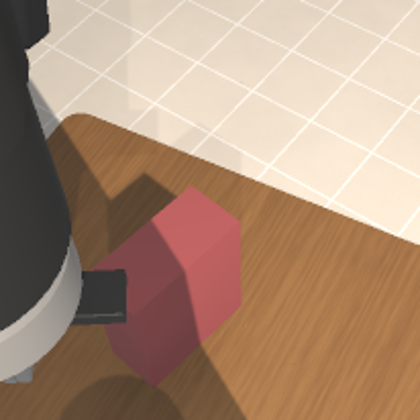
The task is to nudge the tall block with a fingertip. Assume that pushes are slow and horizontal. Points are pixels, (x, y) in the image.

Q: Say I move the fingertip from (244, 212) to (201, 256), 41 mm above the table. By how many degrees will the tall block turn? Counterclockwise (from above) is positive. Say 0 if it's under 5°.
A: 0
